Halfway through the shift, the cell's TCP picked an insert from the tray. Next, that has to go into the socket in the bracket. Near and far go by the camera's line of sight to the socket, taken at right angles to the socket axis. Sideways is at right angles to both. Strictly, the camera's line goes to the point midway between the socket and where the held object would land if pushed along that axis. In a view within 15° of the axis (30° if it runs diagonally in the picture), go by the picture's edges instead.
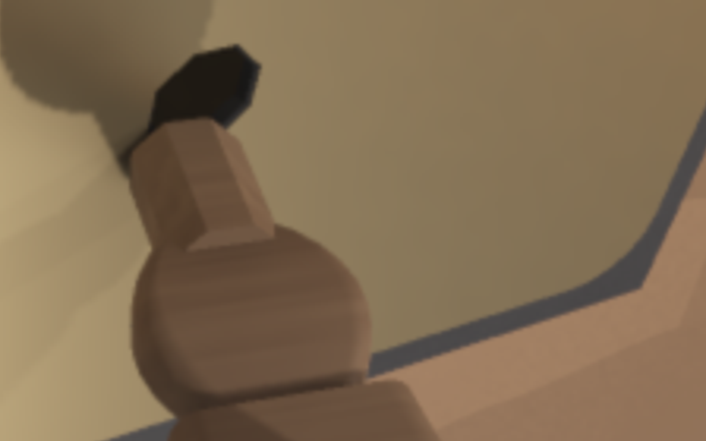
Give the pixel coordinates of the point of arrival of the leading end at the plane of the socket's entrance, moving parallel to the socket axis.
(174, 150)

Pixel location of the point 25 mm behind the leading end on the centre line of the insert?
(288, 424)

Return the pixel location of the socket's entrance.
(204, 99)

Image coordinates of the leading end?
(182, 160)

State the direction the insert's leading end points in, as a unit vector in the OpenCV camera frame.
[-0.26, -0.74, 0.62]

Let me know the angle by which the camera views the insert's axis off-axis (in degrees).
45°

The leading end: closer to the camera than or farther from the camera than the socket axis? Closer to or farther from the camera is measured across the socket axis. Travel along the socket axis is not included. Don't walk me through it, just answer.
Farther

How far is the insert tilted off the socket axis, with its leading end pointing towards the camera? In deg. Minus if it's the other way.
-10

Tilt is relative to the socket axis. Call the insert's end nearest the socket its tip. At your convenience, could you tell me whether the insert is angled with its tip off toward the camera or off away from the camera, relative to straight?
Away

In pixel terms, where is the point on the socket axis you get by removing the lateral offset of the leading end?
(213, 109)

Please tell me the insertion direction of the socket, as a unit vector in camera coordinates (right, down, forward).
[-0.50, -0.69, 0.52]

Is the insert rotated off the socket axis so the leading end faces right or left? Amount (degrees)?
Right, 12°

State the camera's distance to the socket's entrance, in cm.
14.7 cm

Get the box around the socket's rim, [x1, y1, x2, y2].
[152, 49, 255, 146]
